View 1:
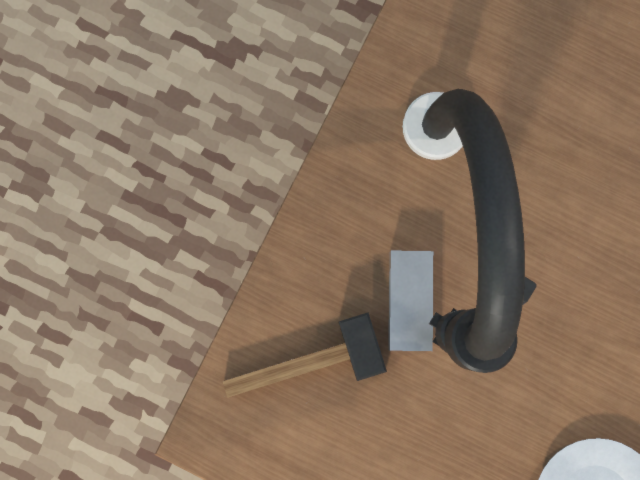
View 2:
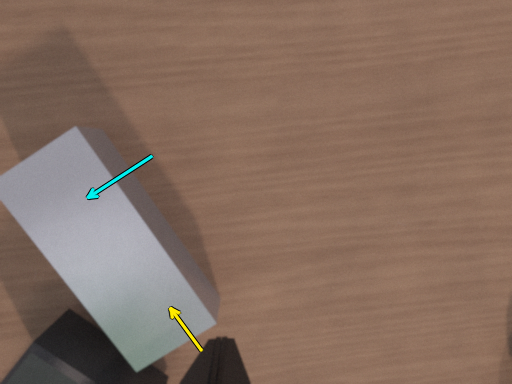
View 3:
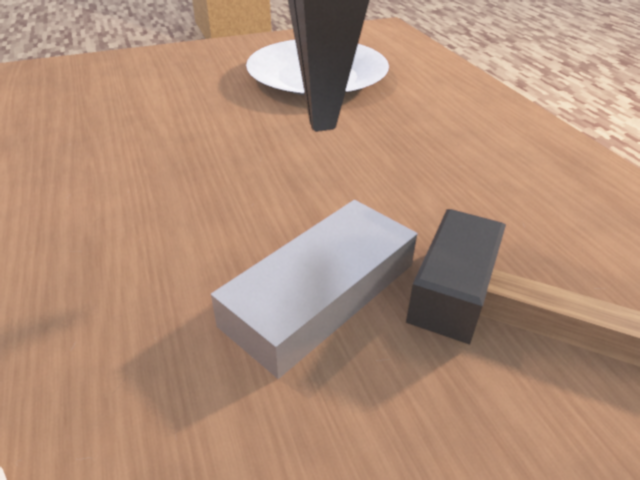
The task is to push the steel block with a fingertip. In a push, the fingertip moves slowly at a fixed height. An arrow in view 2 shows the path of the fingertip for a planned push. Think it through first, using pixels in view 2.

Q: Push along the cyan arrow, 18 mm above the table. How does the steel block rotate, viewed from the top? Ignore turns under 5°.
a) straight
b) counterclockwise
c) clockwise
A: Center of mass: (119, 248)
Path: (151, 156) to (88, 197)
Looking along the push, its line passes 34 mm right of the center of mass.
Pushing on the right turns it counterclockwise.
Answer: b
